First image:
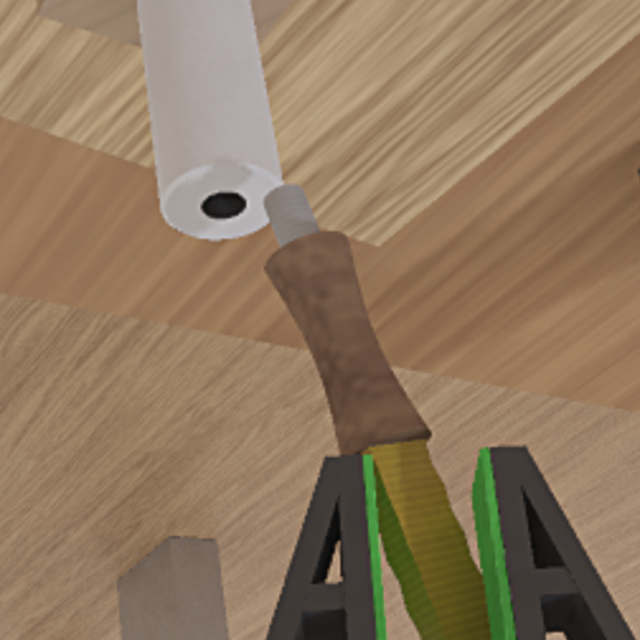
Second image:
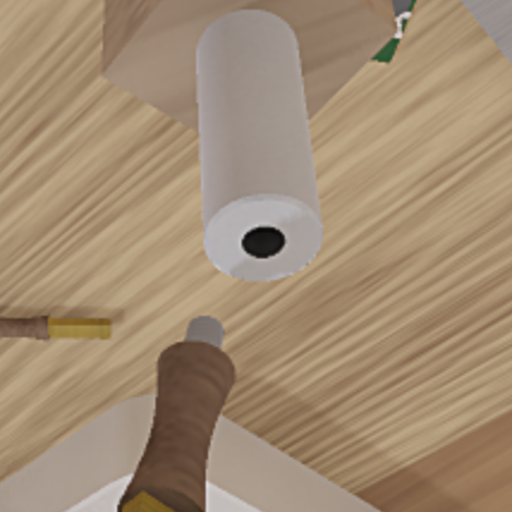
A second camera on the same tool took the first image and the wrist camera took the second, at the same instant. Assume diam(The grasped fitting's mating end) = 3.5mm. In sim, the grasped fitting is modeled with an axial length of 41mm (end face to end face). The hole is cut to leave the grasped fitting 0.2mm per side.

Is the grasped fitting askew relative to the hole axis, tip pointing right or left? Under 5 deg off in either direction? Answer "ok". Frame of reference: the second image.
right
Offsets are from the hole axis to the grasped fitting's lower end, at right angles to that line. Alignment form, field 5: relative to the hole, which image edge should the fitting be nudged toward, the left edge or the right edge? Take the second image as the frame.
Right edge
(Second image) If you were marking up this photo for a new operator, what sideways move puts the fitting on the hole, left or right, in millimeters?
Right, 6 mm
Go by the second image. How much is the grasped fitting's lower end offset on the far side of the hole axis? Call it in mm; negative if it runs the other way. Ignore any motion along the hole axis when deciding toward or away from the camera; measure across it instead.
6
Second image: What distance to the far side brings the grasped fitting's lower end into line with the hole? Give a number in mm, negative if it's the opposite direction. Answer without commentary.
-6
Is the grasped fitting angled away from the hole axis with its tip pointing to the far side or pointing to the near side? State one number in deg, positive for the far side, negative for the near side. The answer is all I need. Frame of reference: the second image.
8
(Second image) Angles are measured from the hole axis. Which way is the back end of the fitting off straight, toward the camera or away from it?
Toward the camera, by 8°.
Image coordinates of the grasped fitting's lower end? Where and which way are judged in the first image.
(282, 196)
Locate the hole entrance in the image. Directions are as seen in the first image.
(223, 205)
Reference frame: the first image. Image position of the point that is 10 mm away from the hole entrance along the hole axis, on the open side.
(238, 300)
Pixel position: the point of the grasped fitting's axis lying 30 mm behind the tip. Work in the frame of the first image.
(419, 531)
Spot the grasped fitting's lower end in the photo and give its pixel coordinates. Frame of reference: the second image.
(206, 329)
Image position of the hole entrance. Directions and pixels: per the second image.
(263, 242)
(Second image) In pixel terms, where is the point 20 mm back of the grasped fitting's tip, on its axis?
(168, 485)
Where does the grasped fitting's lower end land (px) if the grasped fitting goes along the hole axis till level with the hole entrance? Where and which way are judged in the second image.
(204, 292)
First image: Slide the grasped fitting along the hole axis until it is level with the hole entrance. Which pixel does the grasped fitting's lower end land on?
(274, 149)
